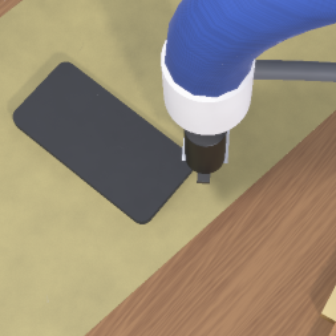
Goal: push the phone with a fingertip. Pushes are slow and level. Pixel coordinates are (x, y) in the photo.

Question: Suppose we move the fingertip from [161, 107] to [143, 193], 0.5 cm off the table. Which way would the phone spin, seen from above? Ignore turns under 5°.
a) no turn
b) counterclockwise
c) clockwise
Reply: c
